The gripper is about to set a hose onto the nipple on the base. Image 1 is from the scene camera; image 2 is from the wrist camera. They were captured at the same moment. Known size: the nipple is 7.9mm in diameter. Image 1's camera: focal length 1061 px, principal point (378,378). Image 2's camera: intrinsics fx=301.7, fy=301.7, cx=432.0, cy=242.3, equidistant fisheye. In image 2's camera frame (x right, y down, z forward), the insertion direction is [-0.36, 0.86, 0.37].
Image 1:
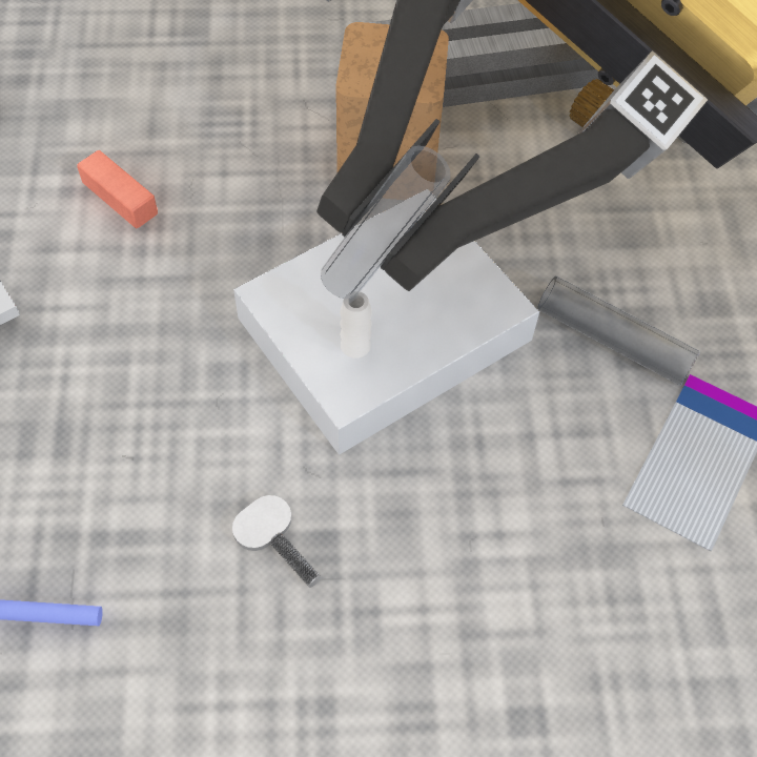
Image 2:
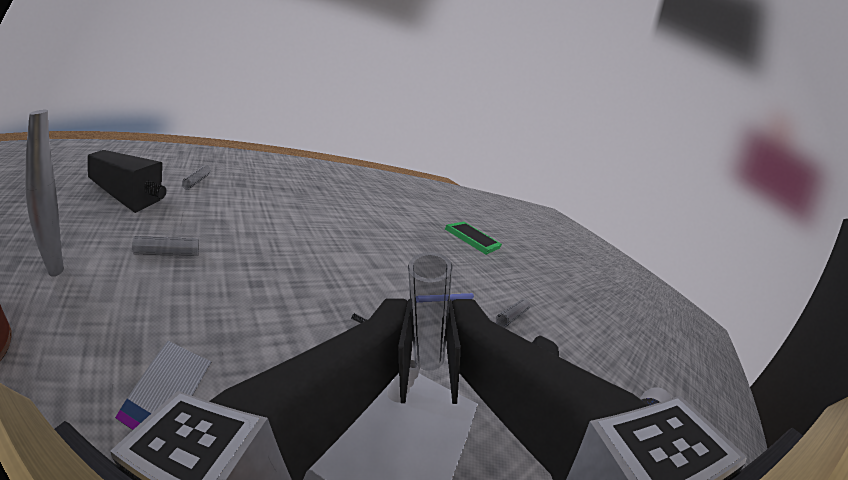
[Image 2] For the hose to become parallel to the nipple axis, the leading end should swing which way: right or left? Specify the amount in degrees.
Left, 14 deg
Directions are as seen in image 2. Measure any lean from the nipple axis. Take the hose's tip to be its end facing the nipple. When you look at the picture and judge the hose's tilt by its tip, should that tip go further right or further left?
The tip should go further left.
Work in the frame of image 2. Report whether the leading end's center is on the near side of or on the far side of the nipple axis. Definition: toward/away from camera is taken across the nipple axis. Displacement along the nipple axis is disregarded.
Far side
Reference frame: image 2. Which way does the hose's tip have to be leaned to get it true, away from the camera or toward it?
Toward
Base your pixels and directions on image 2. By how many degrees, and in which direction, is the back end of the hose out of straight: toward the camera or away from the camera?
21°, toward the camera
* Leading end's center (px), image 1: (340,280)
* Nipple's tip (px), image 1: (356,301)
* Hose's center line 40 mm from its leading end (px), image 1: (420,177)
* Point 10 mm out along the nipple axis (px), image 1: (356,276)
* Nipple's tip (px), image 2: (412,363)
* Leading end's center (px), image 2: (429,357)
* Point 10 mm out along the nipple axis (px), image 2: (421,345)
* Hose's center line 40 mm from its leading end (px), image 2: (430,277)
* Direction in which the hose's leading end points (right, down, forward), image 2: [-0.01, 0.78, 0.62]
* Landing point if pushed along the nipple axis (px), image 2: (424,366)
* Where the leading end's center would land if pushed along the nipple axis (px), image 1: (340,292)
